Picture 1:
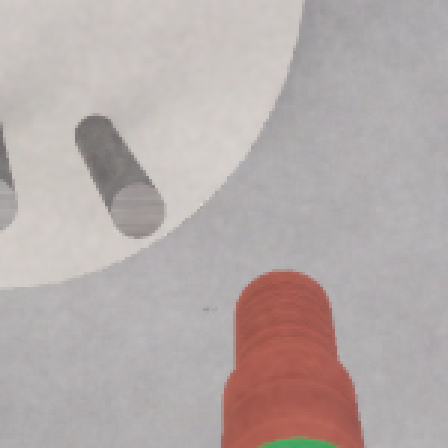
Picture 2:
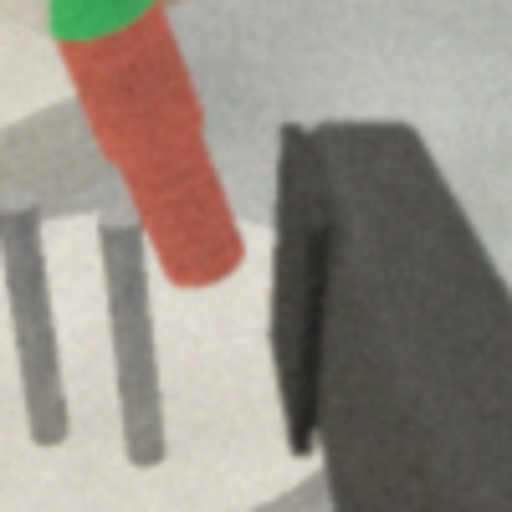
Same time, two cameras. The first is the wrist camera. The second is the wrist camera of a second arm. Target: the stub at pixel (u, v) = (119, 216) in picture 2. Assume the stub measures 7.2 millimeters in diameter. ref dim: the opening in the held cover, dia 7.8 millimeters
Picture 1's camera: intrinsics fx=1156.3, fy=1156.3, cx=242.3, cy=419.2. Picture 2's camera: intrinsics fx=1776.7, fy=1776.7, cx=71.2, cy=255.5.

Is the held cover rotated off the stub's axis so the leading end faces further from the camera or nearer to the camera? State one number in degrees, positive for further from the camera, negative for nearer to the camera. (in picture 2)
+1

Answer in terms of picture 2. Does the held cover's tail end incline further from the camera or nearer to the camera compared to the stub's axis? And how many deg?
nearer, 1°

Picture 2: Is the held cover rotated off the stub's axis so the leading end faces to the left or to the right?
right

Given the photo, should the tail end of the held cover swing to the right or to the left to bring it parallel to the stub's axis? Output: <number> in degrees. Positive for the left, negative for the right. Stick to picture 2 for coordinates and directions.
-14

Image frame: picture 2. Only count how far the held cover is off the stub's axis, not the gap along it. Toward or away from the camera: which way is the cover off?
Toward the camera

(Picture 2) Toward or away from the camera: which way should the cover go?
Away from the camera

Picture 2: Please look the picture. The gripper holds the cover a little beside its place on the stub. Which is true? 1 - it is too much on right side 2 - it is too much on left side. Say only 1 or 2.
1
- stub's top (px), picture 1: [138, 211]
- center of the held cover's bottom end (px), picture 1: [282, 313]
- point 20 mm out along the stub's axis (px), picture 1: [163, 254]
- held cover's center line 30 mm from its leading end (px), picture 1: [291, 427]
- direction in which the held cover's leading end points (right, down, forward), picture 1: [0.00, -0.51, 0.86]
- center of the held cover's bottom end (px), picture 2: [205, 262]
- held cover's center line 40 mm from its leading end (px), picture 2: [116, 42]
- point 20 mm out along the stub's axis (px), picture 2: [106, 108]
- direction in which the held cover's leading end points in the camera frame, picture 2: [0.35, 0.77, 0.54]
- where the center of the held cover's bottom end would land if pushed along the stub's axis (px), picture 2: [206, 278]
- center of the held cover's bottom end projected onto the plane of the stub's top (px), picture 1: [277, 306]

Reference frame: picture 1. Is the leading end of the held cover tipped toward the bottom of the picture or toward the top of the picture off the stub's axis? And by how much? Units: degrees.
up, 6°
